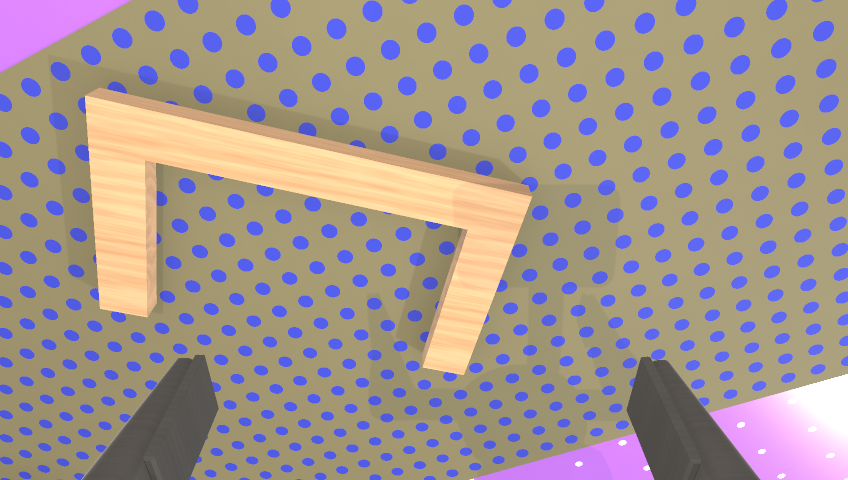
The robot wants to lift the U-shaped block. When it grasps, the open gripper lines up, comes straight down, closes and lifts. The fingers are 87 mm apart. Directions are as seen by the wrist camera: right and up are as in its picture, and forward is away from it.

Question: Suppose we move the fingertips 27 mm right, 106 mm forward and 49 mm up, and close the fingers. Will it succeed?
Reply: No

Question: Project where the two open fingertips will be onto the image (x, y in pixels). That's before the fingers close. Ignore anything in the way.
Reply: [381, 189] and [599, 190]

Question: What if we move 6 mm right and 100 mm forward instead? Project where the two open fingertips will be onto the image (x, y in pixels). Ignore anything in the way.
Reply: [328, 315] and [551, 316]

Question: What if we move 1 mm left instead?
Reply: [207, 381] and [627, 383]

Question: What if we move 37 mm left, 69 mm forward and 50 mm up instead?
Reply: [181, 177] and [444, 178]

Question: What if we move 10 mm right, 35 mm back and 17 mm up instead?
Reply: [190, 323] and [797, 326]

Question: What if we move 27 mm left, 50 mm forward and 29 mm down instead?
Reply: [186, 435] and [478, 436]

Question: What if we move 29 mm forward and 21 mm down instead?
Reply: [255, 433] and [590, 435]

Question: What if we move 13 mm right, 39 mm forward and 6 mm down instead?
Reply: [313, 368] and [627, 370]
